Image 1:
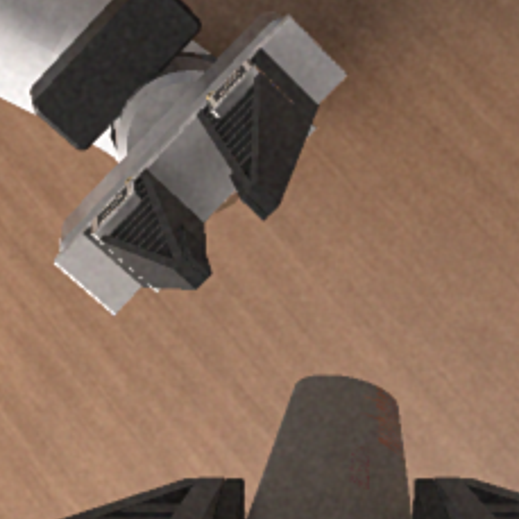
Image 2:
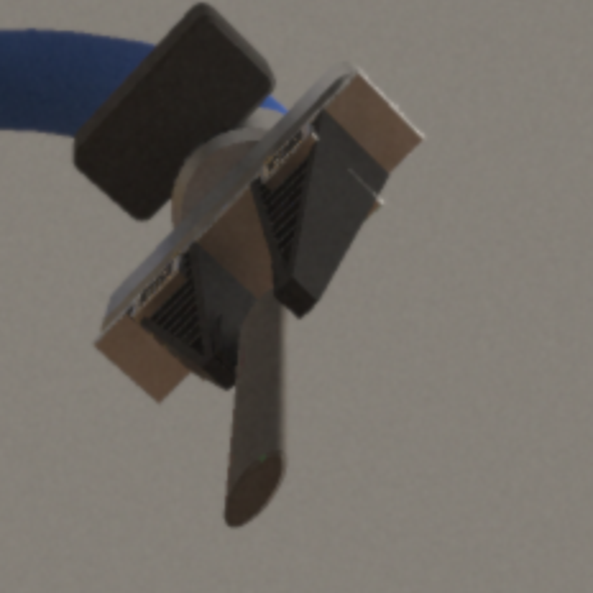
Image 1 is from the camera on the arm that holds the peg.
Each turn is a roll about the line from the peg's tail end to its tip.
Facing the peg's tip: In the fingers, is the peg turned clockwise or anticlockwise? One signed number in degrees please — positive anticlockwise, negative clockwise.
11.4
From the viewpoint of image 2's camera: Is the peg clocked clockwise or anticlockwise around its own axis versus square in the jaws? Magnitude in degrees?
11.4 degrees anticlockwise
